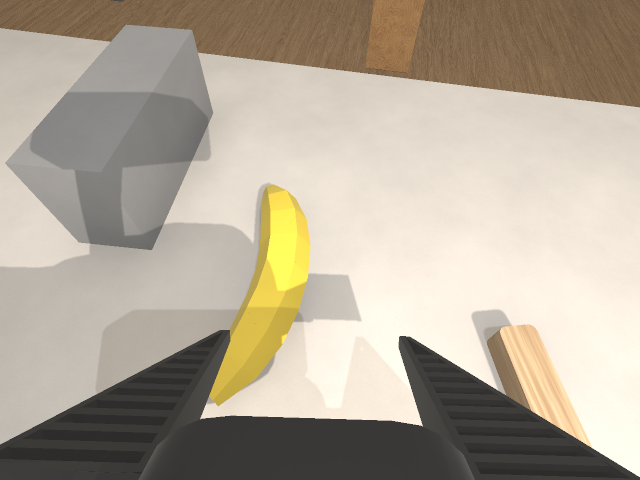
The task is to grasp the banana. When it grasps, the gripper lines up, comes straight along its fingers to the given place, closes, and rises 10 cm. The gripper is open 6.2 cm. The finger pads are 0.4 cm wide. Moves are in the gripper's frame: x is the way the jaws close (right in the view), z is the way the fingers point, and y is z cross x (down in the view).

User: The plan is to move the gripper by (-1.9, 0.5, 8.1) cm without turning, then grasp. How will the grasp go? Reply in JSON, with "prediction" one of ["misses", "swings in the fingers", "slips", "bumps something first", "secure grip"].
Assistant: {"prediction": "secure grip"}

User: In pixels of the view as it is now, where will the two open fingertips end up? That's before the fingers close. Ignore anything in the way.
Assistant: (230, 270) and (336, 273)
